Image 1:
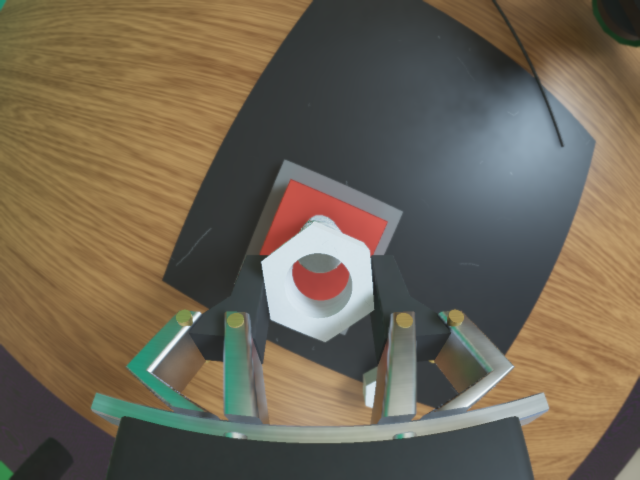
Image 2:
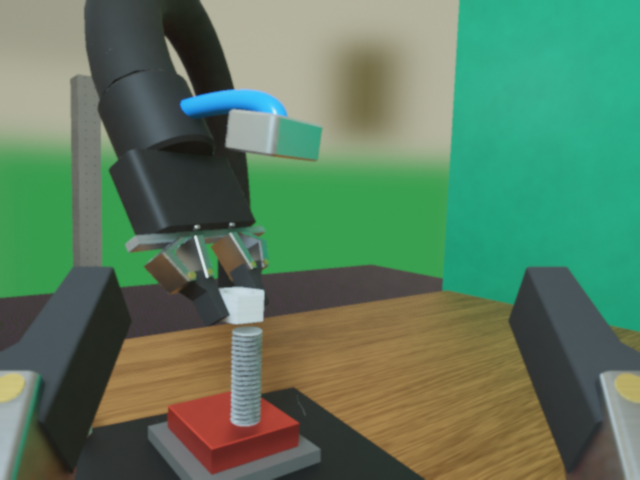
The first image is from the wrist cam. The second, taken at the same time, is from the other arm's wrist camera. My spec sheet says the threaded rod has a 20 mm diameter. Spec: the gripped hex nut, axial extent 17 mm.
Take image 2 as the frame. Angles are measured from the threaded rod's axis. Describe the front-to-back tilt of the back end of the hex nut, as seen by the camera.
Leaning away from the camera
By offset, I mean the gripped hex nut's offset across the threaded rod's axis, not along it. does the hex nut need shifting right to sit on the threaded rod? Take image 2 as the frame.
yes
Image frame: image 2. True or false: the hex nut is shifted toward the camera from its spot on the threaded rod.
False
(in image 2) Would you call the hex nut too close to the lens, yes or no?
No
